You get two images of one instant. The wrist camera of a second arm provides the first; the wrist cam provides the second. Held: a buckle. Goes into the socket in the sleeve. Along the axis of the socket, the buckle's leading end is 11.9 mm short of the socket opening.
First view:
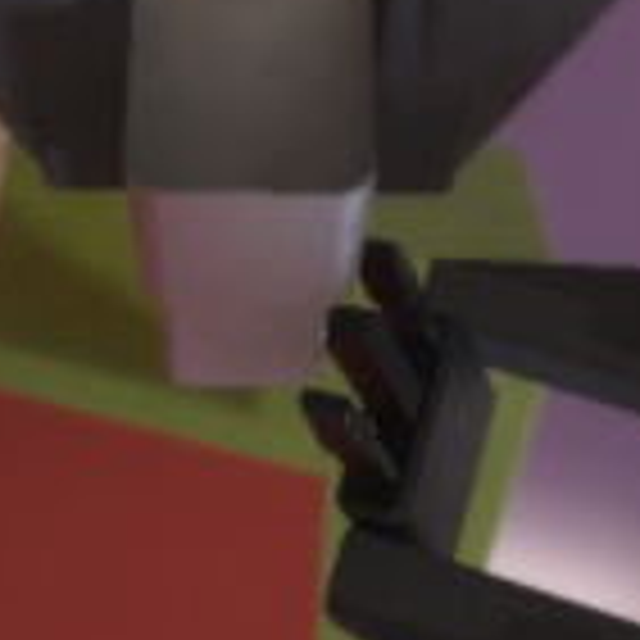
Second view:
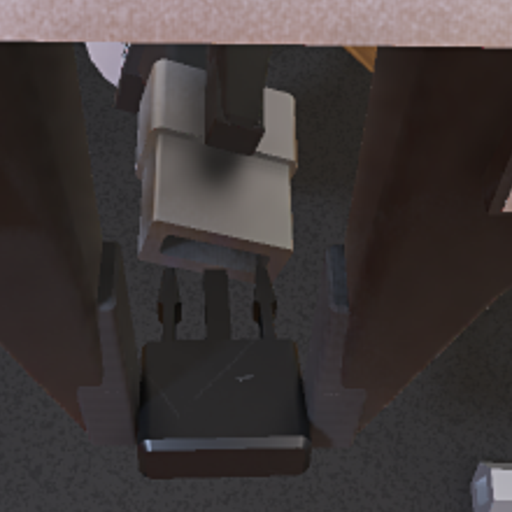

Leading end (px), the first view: [348, 322]
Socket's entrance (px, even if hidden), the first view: [246, 233]
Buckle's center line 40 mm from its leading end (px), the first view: [442, 479]
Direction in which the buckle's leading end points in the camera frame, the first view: [-0.29, -0.55, -0.79]
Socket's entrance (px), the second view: [215, 254]
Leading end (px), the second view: [215, 278]
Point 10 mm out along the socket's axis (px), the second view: [214, 301]
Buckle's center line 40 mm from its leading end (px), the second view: [225, 463]
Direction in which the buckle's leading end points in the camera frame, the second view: [-0.04, -0.69, 0.72]
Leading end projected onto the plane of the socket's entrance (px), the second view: [215, 220]
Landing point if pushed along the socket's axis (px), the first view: [358, 267]

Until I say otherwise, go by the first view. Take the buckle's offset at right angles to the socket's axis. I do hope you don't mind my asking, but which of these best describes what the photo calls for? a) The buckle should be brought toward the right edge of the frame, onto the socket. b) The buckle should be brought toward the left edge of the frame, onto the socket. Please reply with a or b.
b

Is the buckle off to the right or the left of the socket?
It's off to the right.

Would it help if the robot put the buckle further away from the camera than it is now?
Yes

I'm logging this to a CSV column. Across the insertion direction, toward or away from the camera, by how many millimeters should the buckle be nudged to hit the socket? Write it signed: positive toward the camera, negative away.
-2

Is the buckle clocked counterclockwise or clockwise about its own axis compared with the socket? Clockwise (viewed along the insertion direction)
Counterclockwise

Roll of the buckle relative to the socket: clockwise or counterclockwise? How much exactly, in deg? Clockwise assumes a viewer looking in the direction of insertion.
Counterclockwise, 18°

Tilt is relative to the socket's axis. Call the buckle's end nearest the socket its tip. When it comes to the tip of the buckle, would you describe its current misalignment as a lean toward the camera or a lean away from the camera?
Away

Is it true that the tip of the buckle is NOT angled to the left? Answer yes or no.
no

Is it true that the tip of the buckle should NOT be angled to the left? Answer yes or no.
yes

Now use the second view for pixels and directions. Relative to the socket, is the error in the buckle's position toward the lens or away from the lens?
Toward the lens

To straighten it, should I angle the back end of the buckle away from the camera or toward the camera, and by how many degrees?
Away from the camera, 18 degrees

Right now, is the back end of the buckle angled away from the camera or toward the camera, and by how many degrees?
Toward the camera, 18 degrees
